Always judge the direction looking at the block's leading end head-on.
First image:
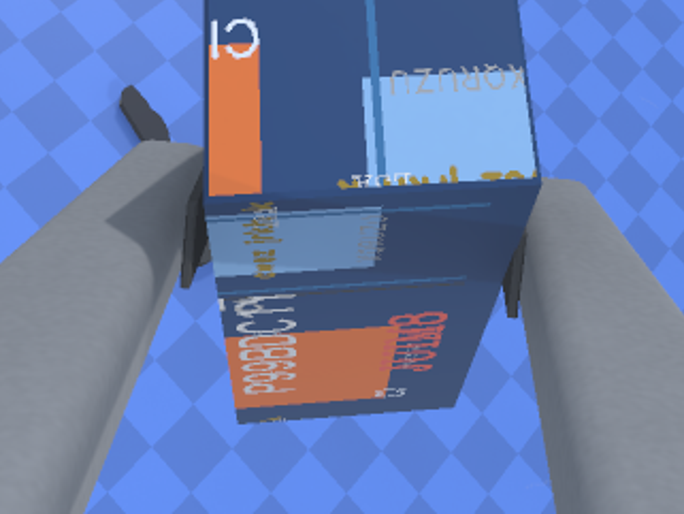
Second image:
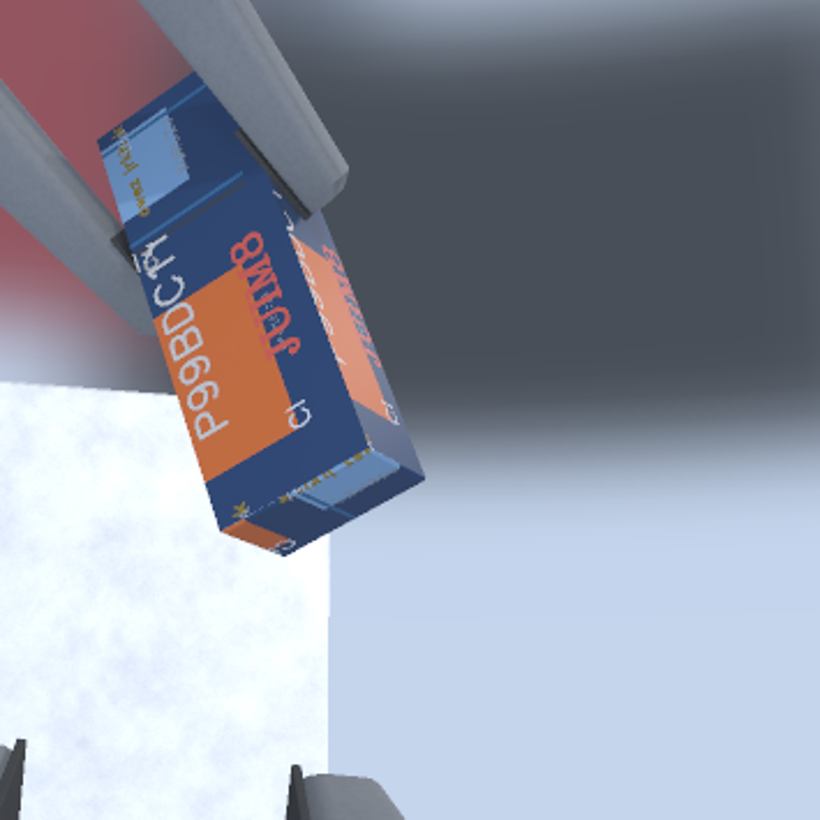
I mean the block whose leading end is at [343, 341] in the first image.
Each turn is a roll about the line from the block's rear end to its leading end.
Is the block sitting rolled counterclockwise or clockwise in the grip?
Clockwise
